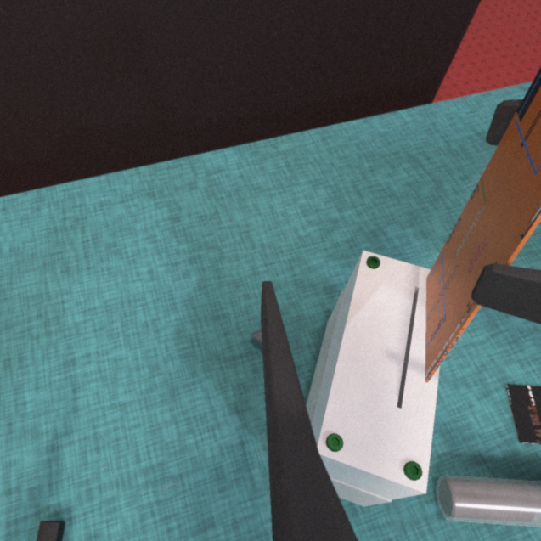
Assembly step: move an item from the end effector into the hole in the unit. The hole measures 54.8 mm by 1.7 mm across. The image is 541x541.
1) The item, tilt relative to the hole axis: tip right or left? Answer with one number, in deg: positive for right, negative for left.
-5
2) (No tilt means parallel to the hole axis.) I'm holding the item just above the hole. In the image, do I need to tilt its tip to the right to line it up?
Yes
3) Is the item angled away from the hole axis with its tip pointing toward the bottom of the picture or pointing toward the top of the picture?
down
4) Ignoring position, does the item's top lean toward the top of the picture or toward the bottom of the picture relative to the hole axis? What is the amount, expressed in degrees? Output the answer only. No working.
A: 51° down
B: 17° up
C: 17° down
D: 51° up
B
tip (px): (426, 324)
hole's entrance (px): (408, 343)
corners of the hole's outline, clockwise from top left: (415, 287), (418, 289), (401, 406), (397, 405)
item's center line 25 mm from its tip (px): (455, 276)
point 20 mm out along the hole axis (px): (427, 323)
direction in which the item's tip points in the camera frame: [-0.10, 0.75, 0.66]
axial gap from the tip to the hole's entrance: 19 mm
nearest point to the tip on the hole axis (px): (426, 324)
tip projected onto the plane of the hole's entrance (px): (408, 343)
